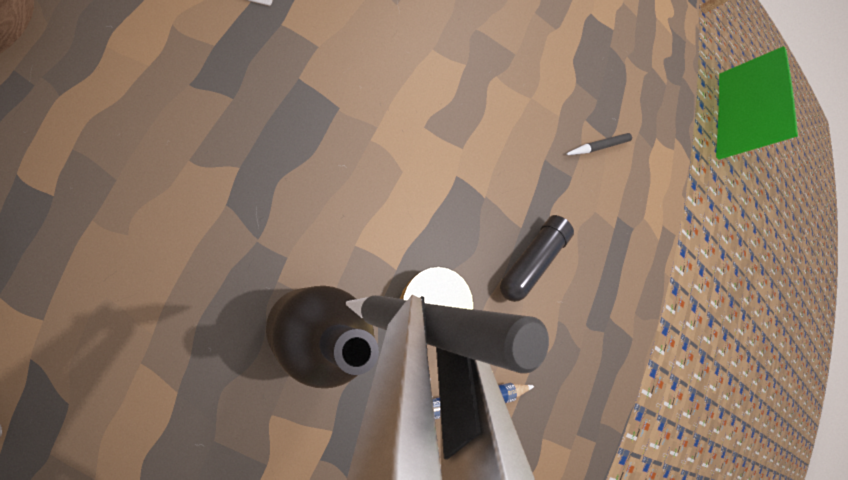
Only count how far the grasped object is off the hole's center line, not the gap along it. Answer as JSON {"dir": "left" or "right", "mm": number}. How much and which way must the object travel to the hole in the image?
{"dir": "right", "mm": 4.3}
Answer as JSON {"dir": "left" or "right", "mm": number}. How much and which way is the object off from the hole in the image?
{"dir": "left", "mm": 4.3}
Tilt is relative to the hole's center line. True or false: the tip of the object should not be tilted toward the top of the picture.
True
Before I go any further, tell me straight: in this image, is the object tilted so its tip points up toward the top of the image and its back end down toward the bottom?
Yes
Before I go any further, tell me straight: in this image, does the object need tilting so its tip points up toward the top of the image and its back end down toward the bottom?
No
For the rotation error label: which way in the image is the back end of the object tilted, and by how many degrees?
Right, 2°
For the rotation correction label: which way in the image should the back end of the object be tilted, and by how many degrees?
Left, 2°
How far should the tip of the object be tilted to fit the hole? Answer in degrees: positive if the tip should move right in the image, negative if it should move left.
+2°
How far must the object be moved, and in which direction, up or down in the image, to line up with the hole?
20.1 mm down
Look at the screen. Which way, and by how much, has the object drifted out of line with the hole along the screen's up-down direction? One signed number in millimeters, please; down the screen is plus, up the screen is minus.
-20.1 mm
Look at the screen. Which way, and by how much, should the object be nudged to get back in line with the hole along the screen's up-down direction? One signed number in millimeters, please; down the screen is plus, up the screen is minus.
+20.1 mm
